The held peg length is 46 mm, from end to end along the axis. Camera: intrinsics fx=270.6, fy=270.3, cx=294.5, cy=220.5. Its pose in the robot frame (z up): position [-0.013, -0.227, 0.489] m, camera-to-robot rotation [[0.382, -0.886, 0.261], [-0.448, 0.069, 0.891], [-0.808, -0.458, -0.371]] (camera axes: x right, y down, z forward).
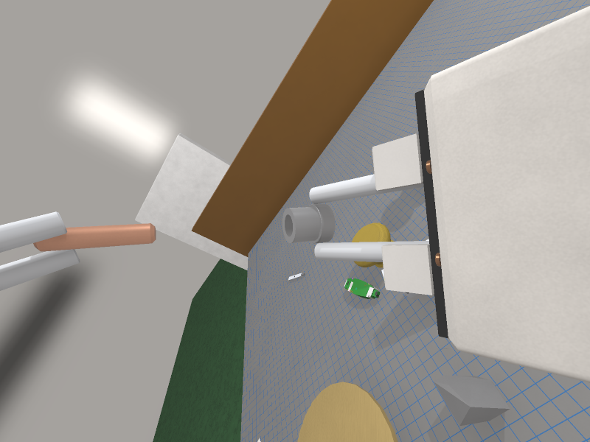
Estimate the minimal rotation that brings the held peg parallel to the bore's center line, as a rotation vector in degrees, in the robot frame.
[1, -1, 1]

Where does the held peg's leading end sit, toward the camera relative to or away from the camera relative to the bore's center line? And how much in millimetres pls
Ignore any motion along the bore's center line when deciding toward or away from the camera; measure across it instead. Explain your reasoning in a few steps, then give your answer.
Tip at (155, 233), bore at (288, 225)
Gap along the axis ≈ 68.8 mm
Pushed straight in, it lands at (283, 224)
Its miss has a component of 5.0 px away from the camera
Scale that way ≈ 0.61 px/mm
Offset = 5.0 / 0.61 = 8.2 mm
Answer: Away, 8.2 mm

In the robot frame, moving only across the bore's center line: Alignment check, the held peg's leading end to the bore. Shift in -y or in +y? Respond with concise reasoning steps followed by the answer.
Move down in the image ≈ 1.1 mm, along [-0.86, 0.03, -0.51]
Move away from the camera ≈ -8.2 mm, along [0.06, 1.00, -0.05]
y: 1.1 × 0.03 + -8.2 × 1.0 = -8.2 mm
Answer: -y

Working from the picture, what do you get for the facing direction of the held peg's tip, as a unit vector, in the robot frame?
[0.50, -0.09, -0.86]

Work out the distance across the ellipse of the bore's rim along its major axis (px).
22 px

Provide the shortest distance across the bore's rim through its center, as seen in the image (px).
8 px

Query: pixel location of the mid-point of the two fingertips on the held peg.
(70, 238)

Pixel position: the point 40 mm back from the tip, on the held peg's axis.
(55, 239)

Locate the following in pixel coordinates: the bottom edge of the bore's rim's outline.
(289, 236)

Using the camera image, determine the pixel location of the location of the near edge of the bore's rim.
(292, 225)

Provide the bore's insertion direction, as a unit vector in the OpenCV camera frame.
[0.92, -0.06, 0.39]

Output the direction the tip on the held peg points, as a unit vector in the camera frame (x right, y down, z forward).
[0.93, -0.05, 0.37]

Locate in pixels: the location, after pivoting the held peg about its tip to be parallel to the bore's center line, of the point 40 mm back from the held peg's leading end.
(54, 240)
